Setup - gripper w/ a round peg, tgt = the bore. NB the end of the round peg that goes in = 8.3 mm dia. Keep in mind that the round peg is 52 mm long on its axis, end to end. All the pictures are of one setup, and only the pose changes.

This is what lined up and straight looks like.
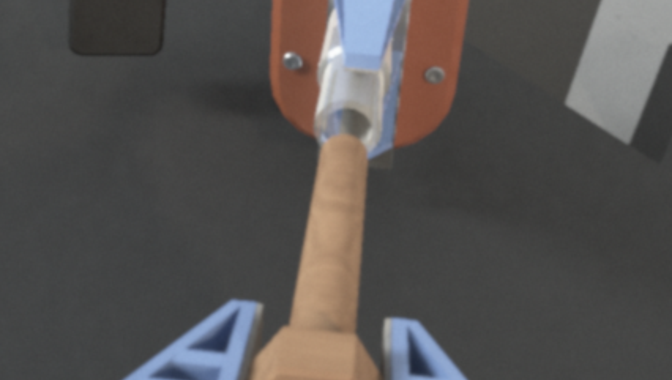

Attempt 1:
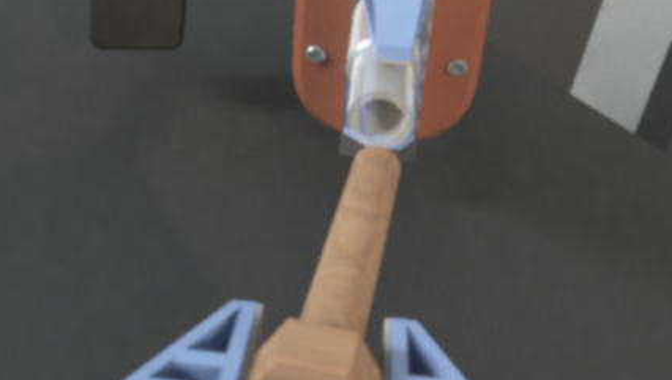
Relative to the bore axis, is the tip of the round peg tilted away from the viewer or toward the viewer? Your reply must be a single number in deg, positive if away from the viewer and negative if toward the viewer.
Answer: 3
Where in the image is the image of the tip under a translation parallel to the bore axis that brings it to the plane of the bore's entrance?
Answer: [378, 134]

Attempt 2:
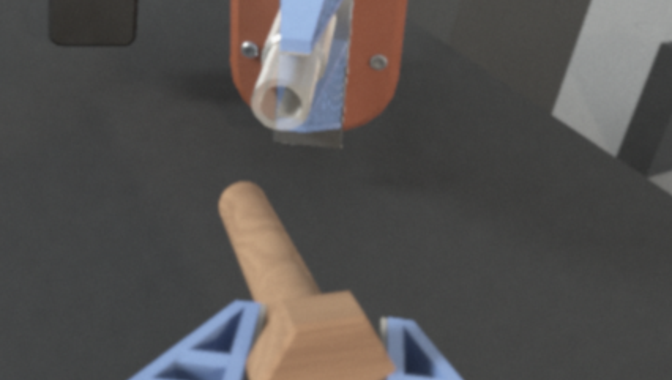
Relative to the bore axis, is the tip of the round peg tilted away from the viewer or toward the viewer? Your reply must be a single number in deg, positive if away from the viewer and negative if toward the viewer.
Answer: 21
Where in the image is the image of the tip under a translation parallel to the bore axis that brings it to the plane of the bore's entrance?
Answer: [269, 118]

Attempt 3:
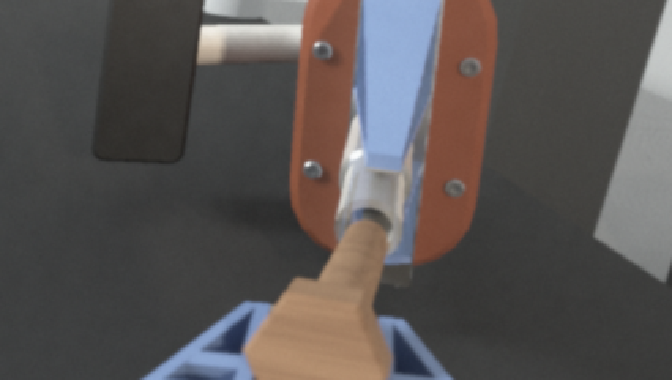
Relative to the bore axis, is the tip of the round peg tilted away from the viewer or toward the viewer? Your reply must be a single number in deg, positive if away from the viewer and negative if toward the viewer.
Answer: 15
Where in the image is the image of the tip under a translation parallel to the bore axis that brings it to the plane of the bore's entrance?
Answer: [367, 230]

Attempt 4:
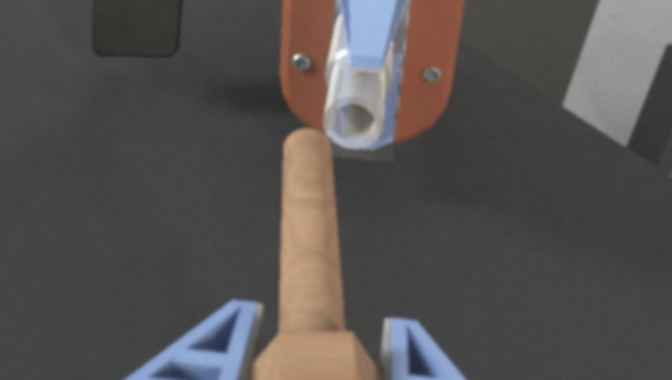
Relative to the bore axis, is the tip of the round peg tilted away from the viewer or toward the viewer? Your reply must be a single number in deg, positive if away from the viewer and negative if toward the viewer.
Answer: -1
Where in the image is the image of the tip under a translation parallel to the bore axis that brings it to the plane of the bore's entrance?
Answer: [320, 84]

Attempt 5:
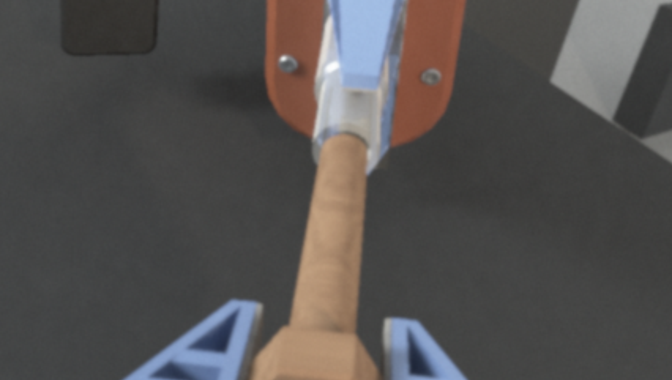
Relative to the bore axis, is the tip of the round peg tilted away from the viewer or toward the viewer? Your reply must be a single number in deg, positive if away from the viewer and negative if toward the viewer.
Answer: 3
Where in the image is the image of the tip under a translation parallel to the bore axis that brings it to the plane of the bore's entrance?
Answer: [346, 134]
